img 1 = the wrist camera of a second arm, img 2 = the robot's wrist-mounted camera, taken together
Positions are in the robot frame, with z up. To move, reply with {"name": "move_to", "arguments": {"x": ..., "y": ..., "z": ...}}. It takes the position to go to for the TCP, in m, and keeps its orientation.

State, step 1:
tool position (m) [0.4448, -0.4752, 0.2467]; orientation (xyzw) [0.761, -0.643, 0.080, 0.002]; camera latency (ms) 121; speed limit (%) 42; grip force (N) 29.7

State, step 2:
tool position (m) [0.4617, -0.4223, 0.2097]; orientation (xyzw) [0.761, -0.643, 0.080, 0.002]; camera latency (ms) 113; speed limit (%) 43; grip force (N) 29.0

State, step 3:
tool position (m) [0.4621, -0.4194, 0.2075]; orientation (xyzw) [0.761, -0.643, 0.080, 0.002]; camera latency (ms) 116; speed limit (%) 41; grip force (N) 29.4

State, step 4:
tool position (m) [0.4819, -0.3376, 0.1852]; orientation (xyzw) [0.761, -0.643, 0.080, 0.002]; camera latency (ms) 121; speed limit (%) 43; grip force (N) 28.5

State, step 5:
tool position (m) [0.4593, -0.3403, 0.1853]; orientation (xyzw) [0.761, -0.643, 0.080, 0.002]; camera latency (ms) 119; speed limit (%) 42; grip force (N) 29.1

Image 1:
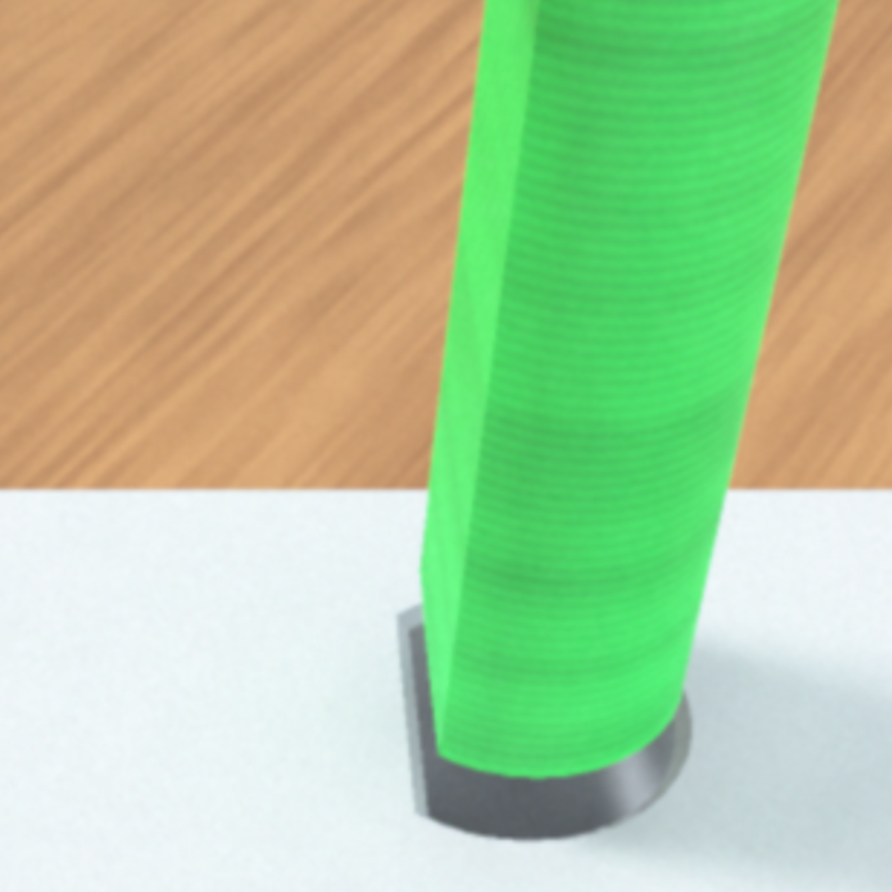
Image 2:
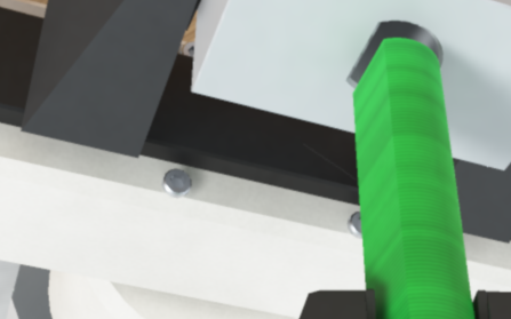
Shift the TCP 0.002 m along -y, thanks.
{"name": "move_to", "arguments": {"x": 0.4593, "y": -0.3423, "z": 0.1853}}
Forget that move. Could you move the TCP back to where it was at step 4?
{"name": "move_to", "arguments": {"x": 0.4819, "y": -0.3376, "z": 0.1852}}
